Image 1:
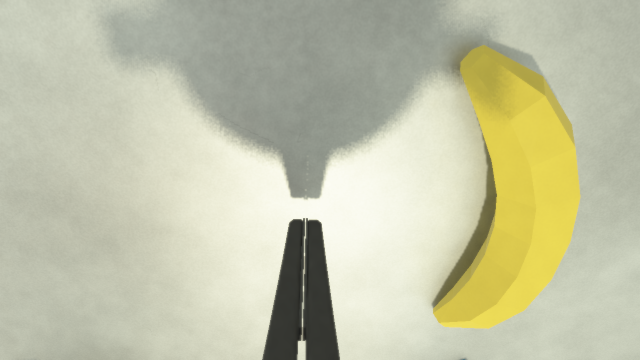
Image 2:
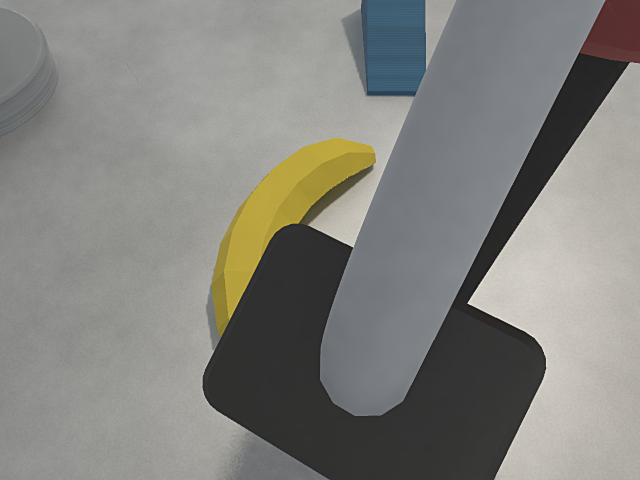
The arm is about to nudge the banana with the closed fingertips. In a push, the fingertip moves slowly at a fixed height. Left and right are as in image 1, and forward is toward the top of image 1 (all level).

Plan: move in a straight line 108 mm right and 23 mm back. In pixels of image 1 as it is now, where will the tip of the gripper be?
(578, 267)

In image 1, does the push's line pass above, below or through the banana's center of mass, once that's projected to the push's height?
Below it

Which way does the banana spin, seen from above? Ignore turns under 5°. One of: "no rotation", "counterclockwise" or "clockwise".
counterclockwise

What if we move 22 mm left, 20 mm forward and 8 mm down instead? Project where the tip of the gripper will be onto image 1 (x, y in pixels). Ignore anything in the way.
(242, 165)
